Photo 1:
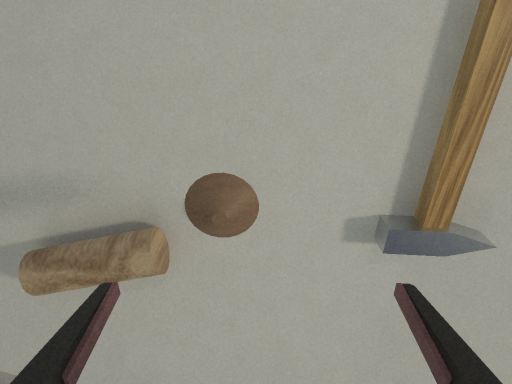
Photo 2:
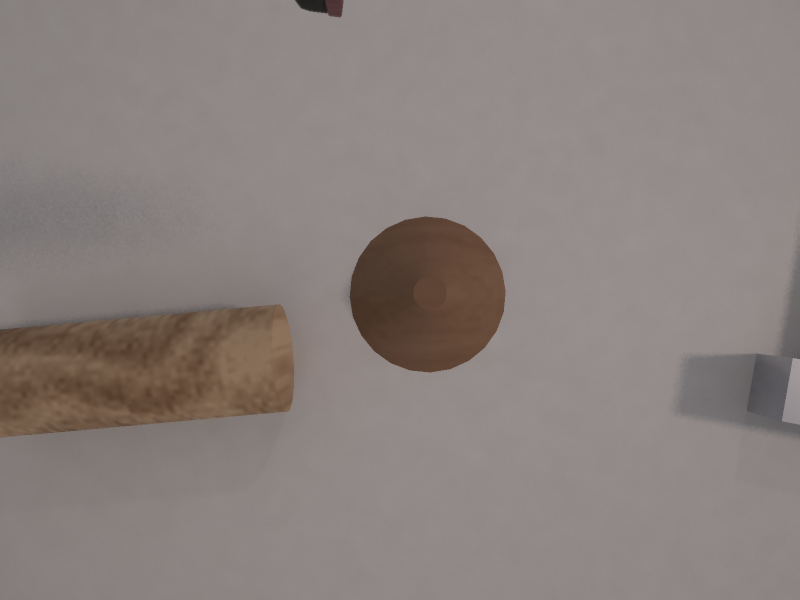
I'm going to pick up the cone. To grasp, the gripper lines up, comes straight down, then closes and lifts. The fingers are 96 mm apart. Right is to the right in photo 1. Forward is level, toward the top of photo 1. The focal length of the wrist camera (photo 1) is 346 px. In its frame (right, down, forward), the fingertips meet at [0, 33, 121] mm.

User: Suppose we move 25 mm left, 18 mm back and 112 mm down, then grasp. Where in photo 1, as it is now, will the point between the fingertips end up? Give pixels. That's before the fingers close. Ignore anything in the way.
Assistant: [219, 190]

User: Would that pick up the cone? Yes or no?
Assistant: No
